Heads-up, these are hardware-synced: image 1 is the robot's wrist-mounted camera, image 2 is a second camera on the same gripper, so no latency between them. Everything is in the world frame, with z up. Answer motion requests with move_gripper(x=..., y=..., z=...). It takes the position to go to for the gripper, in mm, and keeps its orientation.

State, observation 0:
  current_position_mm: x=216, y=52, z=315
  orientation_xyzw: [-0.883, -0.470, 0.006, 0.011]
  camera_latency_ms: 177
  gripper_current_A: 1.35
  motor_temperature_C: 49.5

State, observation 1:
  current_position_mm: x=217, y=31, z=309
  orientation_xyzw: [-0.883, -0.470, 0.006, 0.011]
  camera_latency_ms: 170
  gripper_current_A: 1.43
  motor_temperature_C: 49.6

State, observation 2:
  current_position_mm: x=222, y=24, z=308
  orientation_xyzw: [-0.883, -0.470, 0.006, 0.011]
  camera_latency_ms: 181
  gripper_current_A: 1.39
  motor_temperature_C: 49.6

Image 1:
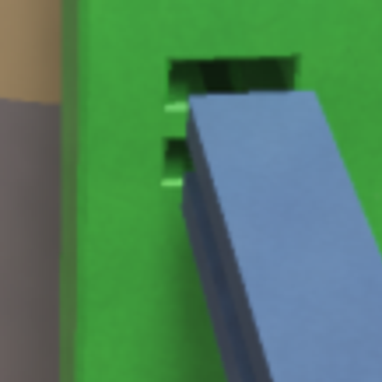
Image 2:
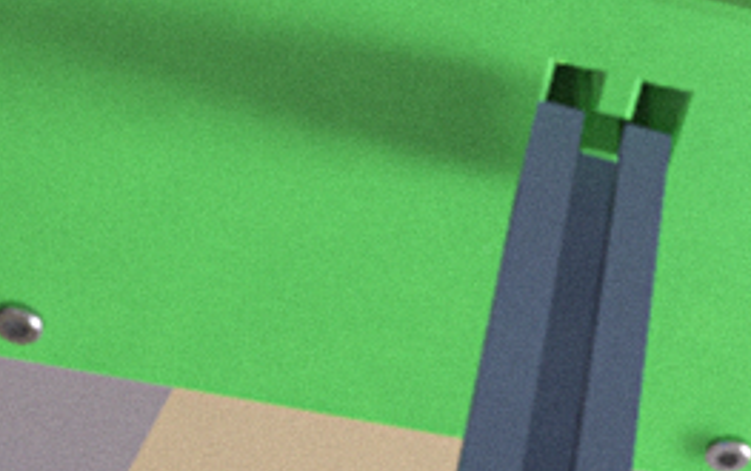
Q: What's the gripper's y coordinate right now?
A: 24

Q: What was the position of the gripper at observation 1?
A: x=217, y=31, z=309
